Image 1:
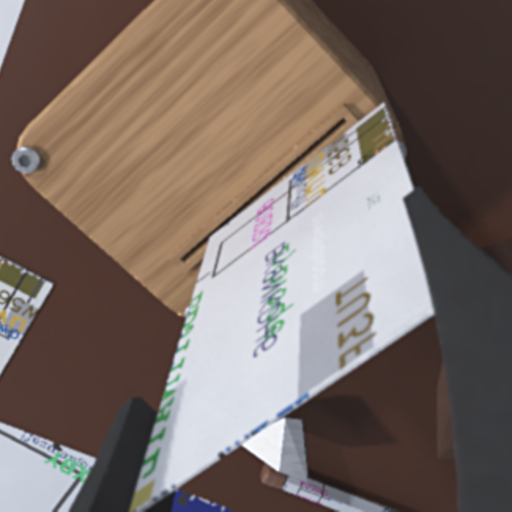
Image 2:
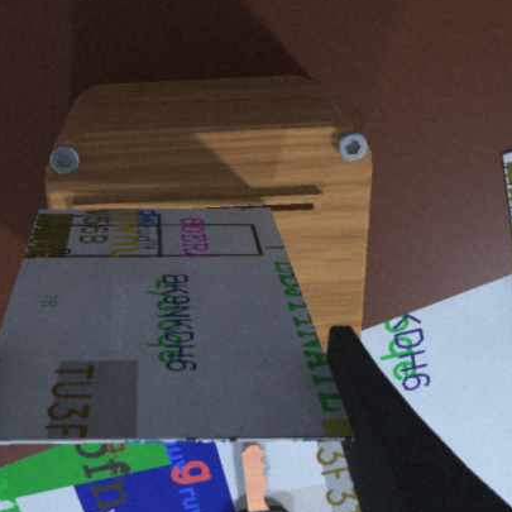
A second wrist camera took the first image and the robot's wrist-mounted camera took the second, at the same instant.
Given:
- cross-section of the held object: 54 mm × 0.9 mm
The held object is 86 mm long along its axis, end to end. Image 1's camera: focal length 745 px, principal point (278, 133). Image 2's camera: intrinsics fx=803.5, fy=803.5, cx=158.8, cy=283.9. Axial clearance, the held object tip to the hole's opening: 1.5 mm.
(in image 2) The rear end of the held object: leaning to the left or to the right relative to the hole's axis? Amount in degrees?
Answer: 1° right

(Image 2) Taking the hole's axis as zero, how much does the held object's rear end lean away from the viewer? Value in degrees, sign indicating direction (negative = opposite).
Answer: 2

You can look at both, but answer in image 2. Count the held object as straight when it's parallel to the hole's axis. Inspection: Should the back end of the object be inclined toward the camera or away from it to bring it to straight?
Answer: The back end should be inclined 2° toward the camera.

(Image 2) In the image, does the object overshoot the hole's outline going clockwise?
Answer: Yes.

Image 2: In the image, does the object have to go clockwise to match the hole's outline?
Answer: No.

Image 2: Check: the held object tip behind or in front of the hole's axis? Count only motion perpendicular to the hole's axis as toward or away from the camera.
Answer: In front

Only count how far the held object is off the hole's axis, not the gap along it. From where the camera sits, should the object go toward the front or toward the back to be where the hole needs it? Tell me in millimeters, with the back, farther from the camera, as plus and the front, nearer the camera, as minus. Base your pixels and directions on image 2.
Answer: +1.4 mm
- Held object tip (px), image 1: (295, 173)
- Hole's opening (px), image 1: (261, 193)
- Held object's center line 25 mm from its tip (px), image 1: (292, 217)
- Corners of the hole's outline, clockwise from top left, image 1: (182, 257), (340, 120), (345, 124), (187, 261)
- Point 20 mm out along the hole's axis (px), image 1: (258, 230)
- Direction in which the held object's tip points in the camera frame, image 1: [0.04, -0.31, 0.95]
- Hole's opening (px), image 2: (197, 211)
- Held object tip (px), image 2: (154, 210)
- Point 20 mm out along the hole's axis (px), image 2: (201, 243)
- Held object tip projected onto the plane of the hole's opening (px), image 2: (154, 207)
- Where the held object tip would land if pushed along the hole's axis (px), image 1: (295, 170)
